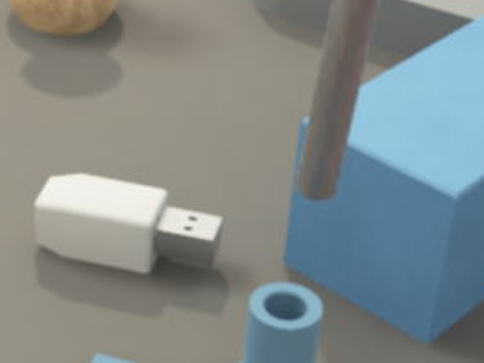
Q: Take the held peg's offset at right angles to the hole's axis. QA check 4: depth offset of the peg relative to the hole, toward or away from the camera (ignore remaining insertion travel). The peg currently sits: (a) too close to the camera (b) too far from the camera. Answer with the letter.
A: a
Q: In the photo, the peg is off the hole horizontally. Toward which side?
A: The right side
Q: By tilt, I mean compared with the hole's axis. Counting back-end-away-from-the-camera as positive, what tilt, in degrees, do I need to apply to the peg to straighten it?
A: 2 degrees
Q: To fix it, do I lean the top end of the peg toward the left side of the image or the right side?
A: Left side
